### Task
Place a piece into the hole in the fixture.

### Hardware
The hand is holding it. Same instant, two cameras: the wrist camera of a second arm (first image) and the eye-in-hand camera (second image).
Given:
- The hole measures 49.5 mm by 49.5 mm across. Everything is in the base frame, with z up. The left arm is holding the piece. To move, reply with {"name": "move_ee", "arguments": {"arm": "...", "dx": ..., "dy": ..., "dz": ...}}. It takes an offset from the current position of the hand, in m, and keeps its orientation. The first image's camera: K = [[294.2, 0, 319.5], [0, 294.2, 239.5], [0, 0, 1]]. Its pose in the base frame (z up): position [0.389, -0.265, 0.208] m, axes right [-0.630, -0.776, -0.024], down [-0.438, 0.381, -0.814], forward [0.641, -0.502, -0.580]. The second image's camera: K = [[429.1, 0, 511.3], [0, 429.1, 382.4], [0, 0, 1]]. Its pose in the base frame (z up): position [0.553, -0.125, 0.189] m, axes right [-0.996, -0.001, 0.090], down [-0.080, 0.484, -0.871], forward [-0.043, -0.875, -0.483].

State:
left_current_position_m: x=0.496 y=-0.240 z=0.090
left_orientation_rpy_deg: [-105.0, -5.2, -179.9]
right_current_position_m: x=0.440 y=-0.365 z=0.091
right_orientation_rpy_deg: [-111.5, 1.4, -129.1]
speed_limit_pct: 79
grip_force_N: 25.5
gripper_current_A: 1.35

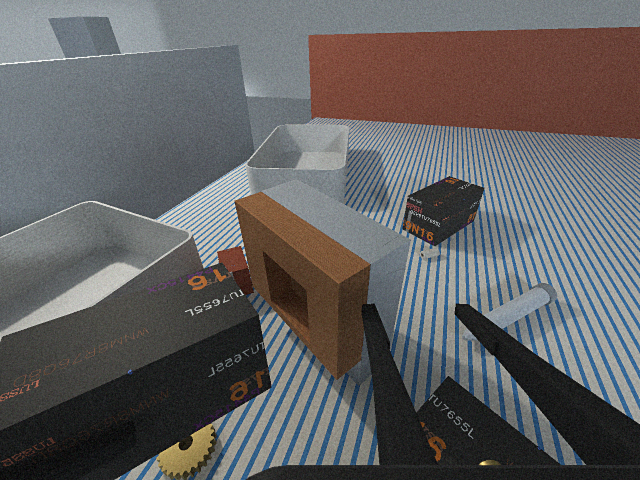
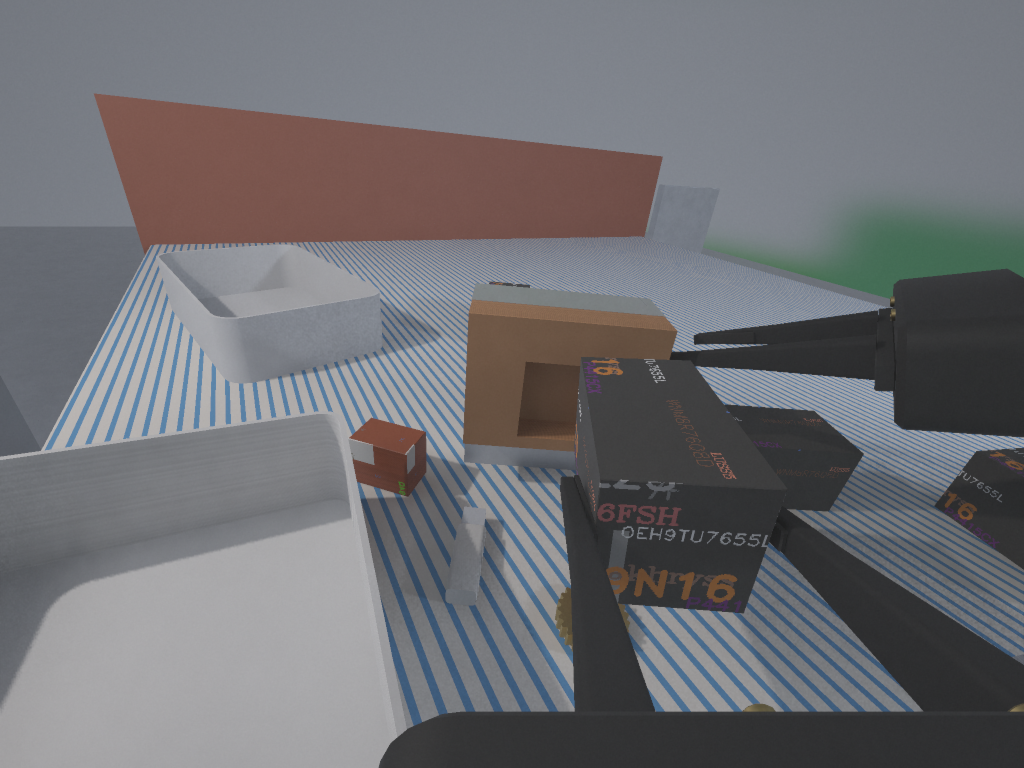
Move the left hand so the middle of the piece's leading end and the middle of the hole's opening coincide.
{"name": "move_ee", "arguments": {"arm": "left", "dx": 0.023, "dy": -0.037, "dz": -0.024}}
